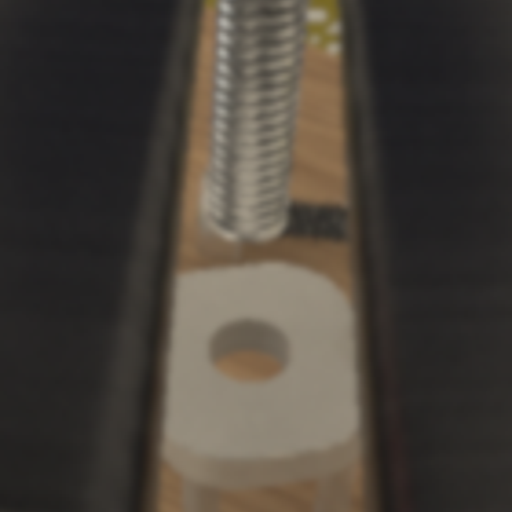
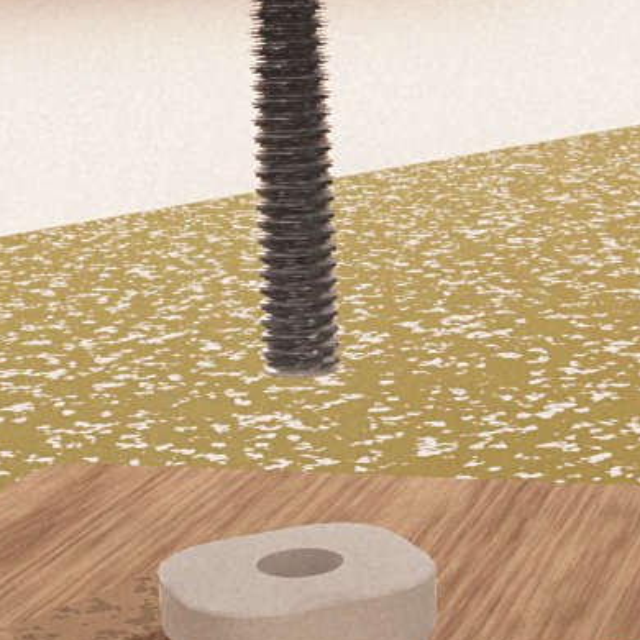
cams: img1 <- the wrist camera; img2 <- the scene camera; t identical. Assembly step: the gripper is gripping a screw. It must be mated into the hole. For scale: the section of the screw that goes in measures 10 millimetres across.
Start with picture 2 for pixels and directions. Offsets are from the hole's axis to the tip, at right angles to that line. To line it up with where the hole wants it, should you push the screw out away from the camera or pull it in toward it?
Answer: Pull in
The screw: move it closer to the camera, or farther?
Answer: Closer
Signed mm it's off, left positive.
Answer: -1.7 mm
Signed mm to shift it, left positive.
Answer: 1.7 mm
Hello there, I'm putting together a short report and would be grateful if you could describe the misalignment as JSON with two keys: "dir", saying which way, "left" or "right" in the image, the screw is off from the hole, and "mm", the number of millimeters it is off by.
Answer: {"dir": "right", "mm": 1.7}
